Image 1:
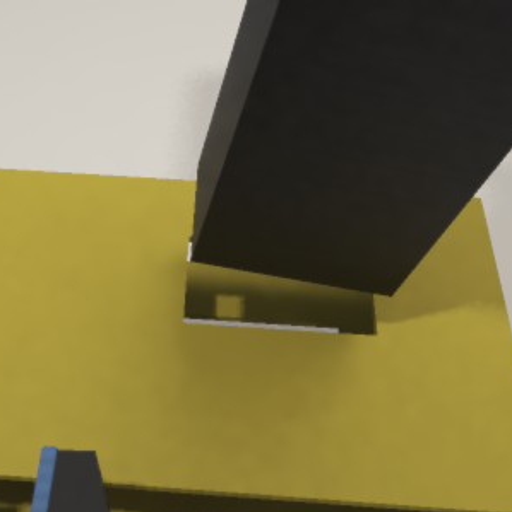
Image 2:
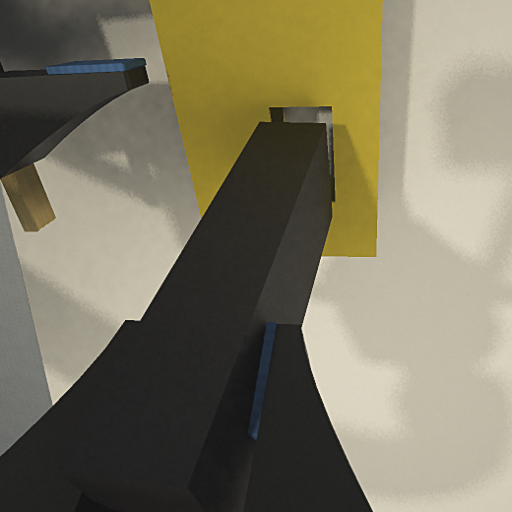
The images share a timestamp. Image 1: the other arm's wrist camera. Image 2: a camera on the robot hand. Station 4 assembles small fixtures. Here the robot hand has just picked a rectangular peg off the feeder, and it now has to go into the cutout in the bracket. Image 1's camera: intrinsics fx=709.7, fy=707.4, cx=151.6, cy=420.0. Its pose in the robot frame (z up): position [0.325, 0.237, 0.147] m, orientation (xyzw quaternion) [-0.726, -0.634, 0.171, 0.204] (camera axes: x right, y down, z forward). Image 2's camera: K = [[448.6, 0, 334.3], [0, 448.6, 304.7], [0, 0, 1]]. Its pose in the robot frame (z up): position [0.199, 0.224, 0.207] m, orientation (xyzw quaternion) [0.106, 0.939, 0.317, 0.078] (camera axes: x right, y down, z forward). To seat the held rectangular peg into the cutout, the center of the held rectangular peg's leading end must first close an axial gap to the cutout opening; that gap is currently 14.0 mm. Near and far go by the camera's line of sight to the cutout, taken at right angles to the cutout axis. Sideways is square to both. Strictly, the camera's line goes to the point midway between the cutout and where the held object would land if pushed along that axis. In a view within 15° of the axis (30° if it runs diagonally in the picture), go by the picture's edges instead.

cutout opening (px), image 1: (279, 283)
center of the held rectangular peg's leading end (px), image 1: (292, 229)
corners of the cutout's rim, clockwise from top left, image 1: (189, 236), (368, 247), (377, 335), (183, 322)
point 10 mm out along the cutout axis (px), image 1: (288, 245)
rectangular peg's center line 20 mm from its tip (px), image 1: (338, 141)
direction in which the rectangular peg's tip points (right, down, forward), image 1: [-0.16, 0.42, 0.89]
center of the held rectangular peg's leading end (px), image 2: (298, 172)
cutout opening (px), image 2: (304, 157)
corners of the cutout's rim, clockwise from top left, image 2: (268, 107), (331, 106), (335, 202), (279, 202)
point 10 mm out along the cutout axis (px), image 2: (300, 167)
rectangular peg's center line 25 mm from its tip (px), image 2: (281, 215)
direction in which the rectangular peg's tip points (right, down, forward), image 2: [0.16, -0.73, 0.67]
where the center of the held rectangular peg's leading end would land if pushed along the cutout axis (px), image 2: (304, 157)
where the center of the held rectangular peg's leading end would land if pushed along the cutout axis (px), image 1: (279, 283)

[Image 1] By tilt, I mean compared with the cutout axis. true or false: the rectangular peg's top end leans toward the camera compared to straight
true

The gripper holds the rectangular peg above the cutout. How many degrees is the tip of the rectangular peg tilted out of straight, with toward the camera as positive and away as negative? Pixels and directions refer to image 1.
-3°

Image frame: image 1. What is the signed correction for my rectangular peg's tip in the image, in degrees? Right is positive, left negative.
10°

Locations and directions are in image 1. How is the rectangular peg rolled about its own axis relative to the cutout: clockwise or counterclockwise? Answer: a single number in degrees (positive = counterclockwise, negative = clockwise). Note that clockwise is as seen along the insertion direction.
0

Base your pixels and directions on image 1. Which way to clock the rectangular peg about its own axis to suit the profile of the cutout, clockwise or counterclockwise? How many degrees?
0 degrees

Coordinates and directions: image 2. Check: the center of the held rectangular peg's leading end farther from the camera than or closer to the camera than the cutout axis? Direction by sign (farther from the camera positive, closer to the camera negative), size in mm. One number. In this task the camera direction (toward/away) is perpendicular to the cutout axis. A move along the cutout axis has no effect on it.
0.0
